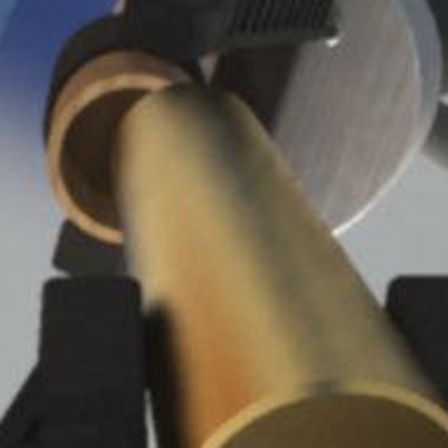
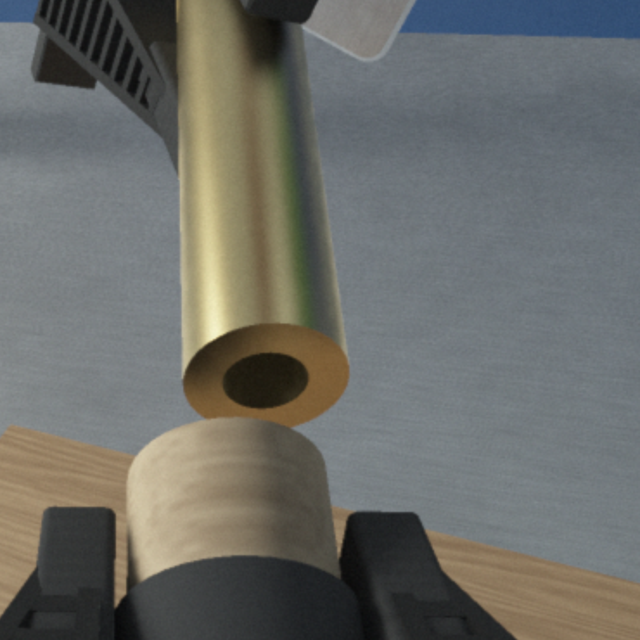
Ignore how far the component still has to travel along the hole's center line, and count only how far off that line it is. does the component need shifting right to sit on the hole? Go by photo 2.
no
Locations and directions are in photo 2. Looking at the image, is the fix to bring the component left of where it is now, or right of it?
The fix is to bring it left.
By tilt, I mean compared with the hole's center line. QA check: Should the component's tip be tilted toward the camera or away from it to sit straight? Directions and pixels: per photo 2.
The tip should be tilted 2° toward the camera.
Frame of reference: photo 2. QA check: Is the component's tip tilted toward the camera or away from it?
The tip is tilted 2° away from the camera.
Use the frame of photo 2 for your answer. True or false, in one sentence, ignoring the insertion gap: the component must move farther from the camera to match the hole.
True, it must move farther from the camera.
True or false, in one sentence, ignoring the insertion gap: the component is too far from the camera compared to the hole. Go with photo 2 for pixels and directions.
False, it is not too far from the camera.
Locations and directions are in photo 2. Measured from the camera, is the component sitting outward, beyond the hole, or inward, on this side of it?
Inward
